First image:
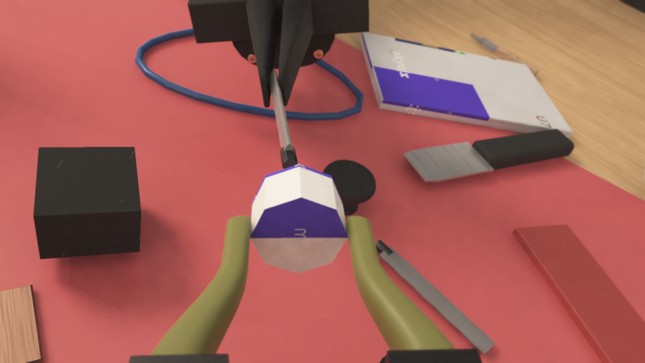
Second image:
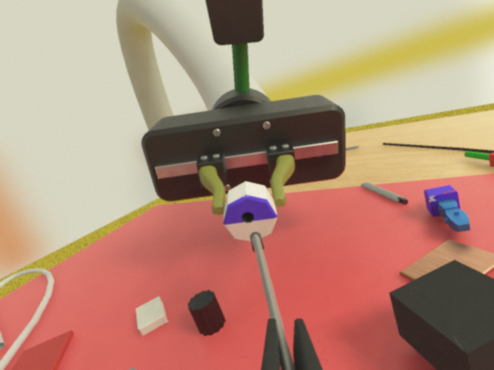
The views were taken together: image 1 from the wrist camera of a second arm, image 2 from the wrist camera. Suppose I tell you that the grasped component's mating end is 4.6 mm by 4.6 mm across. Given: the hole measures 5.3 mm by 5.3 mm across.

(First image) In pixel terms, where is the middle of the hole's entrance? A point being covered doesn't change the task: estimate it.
(300, 194)

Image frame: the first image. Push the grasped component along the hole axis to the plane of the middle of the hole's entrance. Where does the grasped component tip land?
(291, 194)

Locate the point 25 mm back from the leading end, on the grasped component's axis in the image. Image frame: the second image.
(265, 277)

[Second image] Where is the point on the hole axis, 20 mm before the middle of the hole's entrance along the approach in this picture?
(249, 243)

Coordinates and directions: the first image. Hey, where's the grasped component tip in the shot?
(290, 165)

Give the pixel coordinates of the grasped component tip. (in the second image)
(255, 236)

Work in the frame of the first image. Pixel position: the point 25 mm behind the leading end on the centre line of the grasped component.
(282, 125)

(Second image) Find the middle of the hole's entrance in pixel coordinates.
(247, 217)

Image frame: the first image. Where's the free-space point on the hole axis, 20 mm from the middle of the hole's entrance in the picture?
(298, 157)

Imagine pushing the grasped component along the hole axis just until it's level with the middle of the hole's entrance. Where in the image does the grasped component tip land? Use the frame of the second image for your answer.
(253, 216)

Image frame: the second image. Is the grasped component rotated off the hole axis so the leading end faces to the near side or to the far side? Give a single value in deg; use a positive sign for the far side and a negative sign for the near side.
1.5

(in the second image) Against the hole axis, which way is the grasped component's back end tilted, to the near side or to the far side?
Near side
